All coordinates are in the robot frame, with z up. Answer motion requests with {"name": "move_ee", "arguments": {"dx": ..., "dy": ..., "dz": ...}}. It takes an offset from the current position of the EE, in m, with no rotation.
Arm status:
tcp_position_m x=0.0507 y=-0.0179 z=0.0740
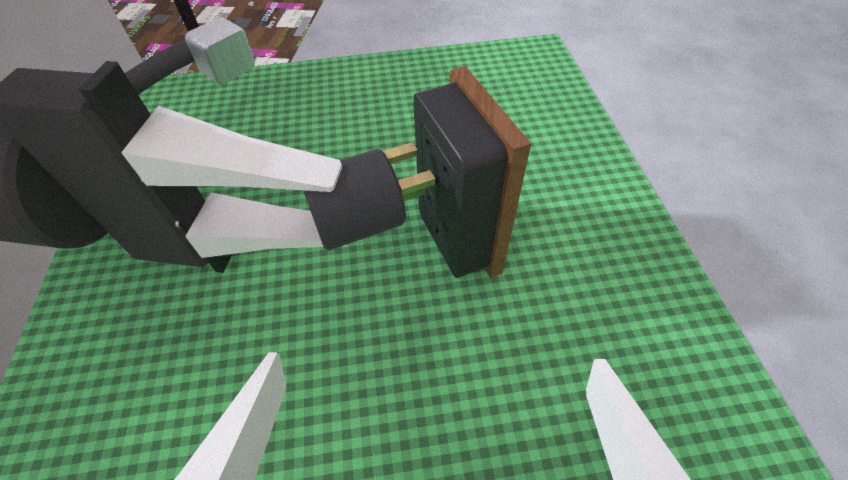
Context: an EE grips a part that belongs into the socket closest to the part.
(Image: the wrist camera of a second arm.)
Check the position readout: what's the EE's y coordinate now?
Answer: -0.0179

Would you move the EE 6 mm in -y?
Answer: {"name": "move_ee", "arguments": {"dx": 0.0000, "dy": -0.0060, "dz": 0.0000}}
